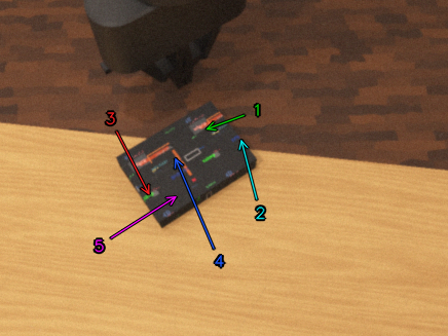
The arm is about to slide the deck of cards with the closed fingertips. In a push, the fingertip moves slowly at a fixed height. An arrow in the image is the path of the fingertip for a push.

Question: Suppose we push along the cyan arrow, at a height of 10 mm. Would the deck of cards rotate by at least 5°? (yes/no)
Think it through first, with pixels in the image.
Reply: The push goes from (256, 199) to (241, 140).
In the image, it goes mostly up.
The center of mass is at (186, 162).
The push's line passes right of the center of mass.
Pushing up, right of the center of mass, turns it counterclockwise.
Answer: yes
